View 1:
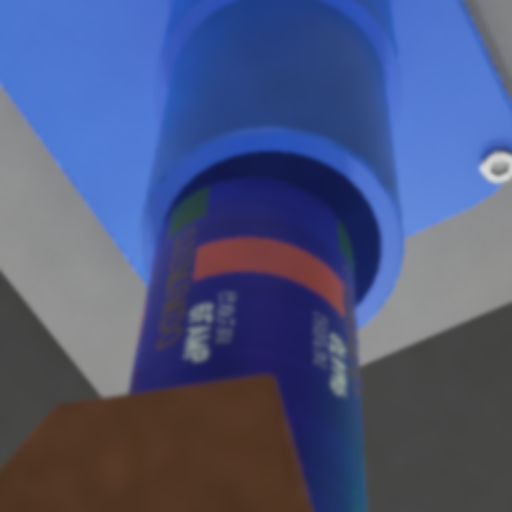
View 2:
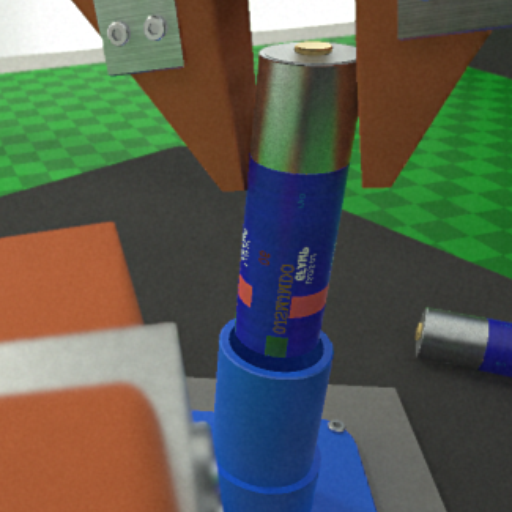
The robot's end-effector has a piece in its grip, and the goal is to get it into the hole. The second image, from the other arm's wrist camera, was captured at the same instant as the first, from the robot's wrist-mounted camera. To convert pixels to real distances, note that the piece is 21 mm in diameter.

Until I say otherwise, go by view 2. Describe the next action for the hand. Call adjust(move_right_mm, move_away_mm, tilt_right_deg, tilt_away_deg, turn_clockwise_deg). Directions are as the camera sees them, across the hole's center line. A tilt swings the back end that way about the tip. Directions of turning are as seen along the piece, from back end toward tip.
adjust(0.2, -1.9, 0, 0, 0)
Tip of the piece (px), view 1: x=253, y=265
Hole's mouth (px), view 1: x=270, y=251
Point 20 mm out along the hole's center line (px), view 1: x=265, y=363
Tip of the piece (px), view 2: x=276, y=332
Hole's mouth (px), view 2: x=275, y=342
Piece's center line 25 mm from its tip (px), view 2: x=287, y=247
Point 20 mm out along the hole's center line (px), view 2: x=284, y=275
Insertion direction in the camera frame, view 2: [0.04, 0.86, 0.51]
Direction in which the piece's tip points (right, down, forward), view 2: [0.04, 0.86, 0.51]
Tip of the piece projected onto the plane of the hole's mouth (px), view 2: x=275, y=337
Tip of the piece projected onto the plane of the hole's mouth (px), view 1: x=253, y=257
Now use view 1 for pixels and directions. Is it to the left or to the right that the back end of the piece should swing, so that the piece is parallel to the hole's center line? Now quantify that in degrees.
0 deg
